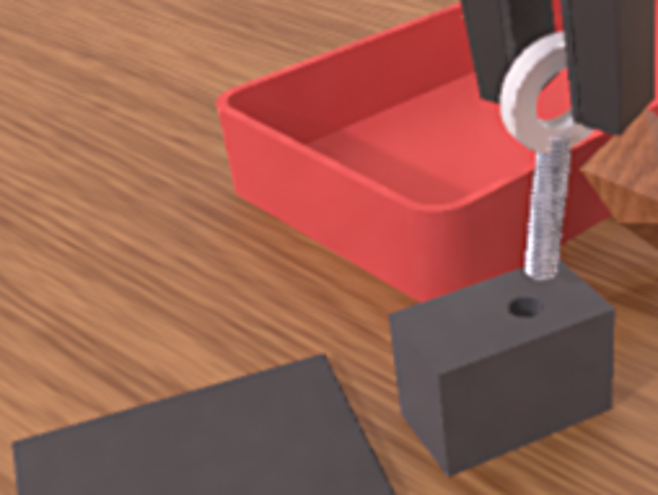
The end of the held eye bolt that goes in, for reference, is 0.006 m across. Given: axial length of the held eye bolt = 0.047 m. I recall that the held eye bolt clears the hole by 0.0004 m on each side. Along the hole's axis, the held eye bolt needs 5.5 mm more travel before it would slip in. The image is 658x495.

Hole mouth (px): [526, 306]
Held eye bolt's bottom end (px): [541, 271]
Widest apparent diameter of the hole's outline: 35 px
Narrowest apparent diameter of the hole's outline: 21 px
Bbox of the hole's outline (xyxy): [508, 296, 543, 316]
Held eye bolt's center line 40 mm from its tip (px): [561, 78]
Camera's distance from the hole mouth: 20.8 cm
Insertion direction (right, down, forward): [0.02, 0.81, 0.59]
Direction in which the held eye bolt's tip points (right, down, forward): [-0.08, 0.78, 0.62]
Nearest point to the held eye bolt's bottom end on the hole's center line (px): [525, 282]
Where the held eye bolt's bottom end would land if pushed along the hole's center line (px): [541, 295]

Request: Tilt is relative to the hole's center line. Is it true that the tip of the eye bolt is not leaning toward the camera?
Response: Yes

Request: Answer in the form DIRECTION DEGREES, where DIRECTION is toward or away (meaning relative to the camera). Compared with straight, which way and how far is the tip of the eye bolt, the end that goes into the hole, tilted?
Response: away 3

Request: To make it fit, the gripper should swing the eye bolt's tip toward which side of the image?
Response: Right

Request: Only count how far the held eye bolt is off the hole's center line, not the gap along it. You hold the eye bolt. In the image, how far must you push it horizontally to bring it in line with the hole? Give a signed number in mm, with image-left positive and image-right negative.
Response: +3.0 mm

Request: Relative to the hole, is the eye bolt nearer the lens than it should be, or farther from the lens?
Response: Farther

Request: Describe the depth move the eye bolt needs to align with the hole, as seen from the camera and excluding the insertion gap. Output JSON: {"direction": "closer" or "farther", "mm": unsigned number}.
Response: {"direction": "closer", "mm": 3.6}
